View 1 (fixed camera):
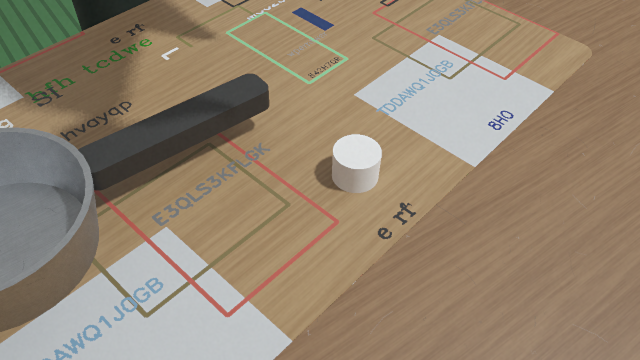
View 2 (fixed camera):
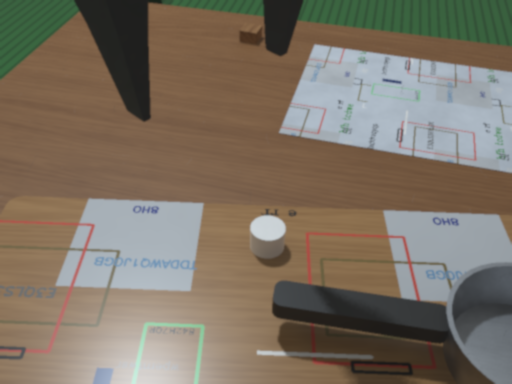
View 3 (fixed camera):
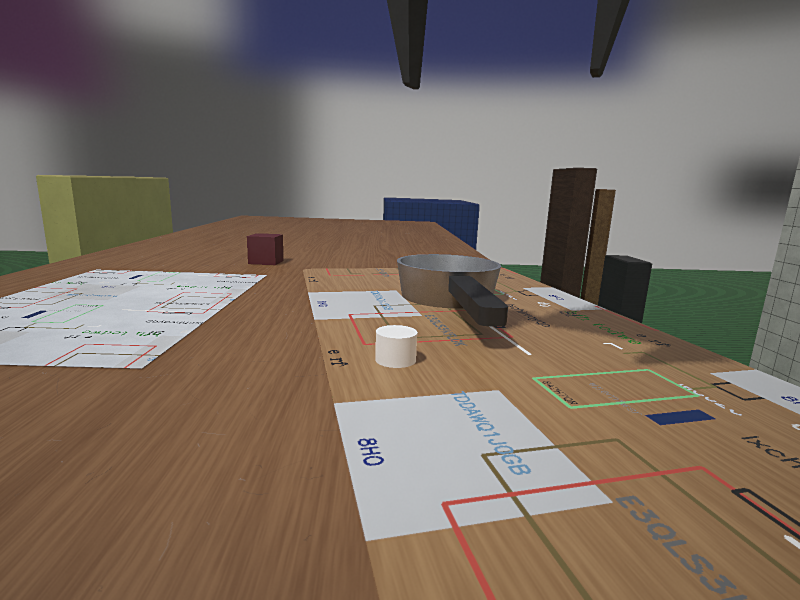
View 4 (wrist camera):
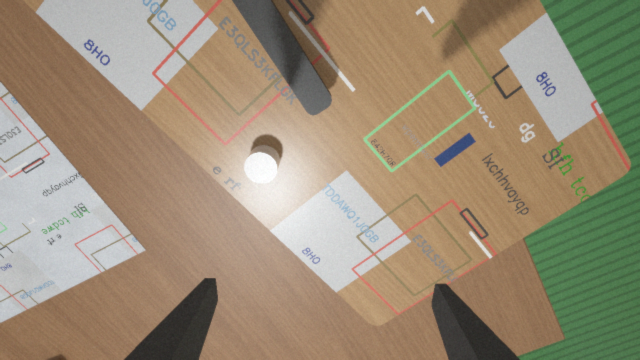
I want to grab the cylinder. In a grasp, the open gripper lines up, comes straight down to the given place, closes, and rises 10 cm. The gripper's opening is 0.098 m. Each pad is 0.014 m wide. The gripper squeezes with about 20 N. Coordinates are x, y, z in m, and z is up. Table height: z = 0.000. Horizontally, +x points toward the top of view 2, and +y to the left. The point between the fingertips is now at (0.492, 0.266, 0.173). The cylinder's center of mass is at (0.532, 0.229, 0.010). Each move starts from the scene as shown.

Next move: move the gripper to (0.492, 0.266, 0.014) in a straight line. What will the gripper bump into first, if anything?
The cylinder

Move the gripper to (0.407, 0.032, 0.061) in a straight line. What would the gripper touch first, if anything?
Nothing

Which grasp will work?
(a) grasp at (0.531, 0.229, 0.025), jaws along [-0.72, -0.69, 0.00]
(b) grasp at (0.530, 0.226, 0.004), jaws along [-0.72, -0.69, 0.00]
(b)

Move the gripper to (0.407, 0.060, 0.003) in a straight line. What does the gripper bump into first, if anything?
The pan

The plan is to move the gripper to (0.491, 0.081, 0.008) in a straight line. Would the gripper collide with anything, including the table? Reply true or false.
true

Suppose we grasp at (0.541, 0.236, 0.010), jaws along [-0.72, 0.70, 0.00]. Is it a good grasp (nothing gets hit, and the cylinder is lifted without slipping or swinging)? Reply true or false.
true

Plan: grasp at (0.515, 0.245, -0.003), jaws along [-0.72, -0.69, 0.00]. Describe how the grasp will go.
A finger hits the pan on the way in.

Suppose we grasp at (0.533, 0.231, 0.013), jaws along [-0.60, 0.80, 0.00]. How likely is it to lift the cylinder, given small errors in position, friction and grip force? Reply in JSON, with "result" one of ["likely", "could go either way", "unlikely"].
{"result": "likely"}

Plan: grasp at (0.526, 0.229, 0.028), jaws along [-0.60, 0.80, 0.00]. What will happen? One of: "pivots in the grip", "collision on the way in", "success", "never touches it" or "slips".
never touches it

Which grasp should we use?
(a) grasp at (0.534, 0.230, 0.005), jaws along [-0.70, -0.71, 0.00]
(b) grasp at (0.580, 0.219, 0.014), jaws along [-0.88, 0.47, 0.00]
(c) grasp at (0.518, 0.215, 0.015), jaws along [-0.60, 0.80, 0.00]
(a)
